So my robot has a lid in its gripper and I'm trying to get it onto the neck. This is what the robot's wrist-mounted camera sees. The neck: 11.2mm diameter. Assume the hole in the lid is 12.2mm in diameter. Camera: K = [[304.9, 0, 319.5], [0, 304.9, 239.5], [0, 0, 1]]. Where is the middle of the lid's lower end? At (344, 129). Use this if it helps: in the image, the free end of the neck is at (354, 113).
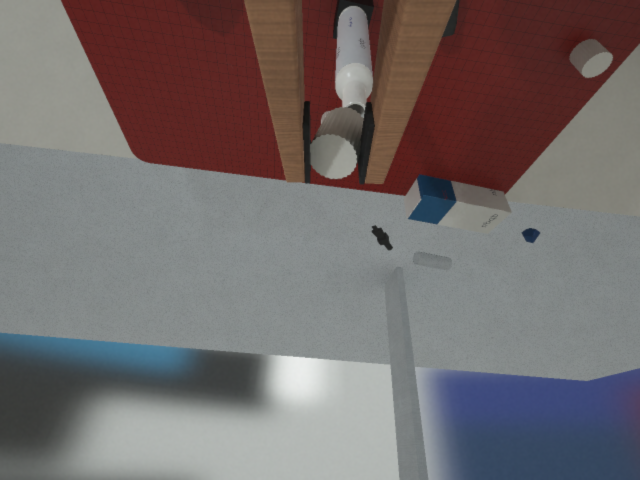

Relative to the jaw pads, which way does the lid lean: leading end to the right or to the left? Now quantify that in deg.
right, 14°
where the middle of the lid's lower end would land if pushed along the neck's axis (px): (344, 99)

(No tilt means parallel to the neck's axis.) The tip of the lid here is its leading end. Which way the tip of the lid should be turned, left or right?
It should be turned to the left.

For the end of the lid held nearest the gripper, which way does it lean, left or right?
left

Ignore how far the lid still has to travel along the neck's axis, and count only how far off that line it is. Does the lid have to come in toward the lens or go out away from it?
out

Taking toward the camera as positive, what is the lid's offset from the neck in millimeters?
6.8 mm
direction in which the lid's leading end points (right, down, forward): [0.25, -0.71, 0.66]
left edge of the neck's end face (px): (342, 114)
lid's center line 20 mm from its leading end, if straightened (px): (343, 162)

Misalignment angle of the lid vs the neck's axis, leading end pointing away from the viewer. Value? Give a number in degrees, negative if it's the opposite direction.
+8

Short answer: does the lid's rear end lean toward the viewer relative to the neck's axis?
yes
